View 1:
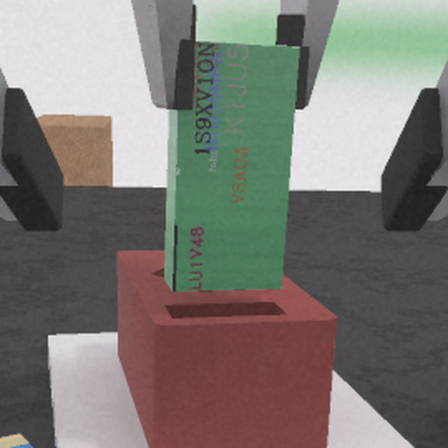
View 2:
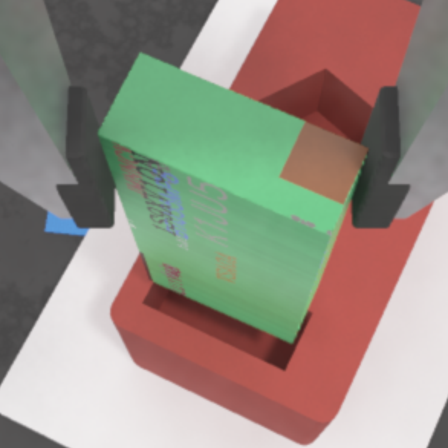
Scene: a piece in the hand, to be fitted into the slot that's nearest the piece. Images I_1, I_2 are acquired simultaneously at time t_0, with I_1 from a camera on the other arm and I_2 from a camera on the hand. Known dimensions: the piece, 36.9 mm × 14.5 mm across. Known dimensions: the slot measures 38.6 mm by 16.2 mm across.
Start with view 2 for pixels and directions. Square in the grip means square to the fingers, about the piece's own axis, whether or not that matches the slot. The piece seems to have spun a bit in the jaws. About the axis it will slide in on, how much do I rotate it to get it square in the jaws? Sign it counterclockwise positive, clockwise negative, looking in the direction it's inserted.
25°
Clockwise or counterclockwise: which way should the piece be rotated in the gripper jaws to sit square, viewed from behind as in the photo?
Counterclockwise
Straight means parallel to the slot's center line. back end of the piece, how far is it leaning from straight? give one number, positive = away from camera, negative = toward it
-2°
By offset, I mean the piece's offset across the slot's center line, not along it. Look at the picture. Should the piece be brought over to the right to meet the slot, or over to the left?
left
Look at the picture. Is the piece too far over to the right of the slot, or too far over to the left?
right
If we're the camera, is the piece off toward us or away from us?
away from us
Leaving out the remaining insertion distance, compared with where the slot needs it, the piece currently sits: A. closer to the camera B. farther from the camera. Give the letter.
B
